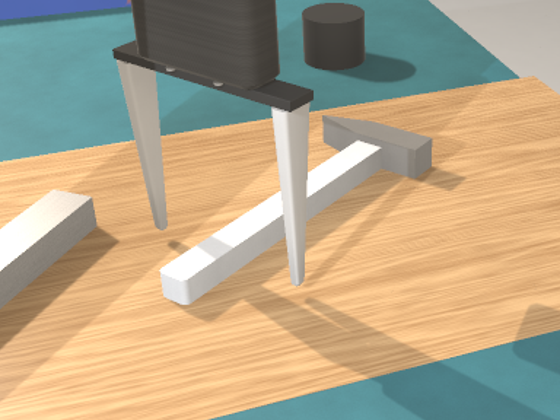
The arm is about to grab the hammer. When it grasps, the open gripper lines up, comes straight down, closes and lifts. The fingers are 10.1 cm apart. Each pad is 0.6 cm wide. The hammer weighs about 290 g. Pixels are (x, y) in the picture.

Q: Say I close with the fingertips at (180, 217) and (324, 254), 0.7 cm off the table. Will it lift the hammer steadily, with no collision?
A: No
